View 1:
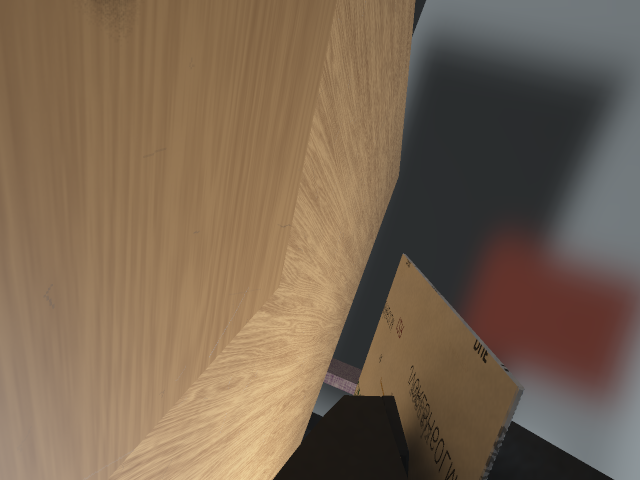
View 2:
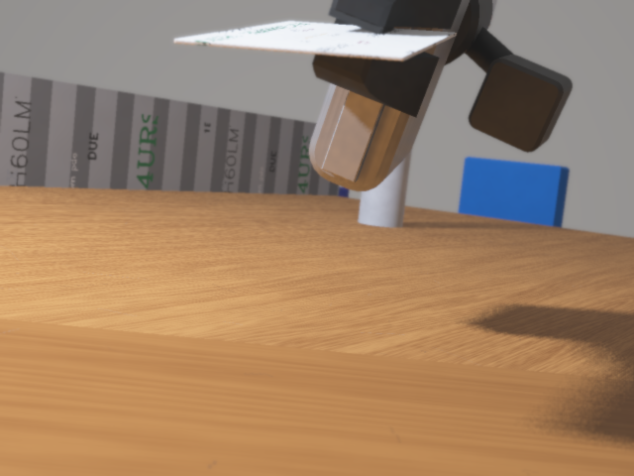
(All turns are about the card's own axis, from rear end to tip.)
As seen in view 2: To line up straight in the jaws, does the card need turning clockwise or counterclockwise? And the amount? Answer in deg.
16° clockwise
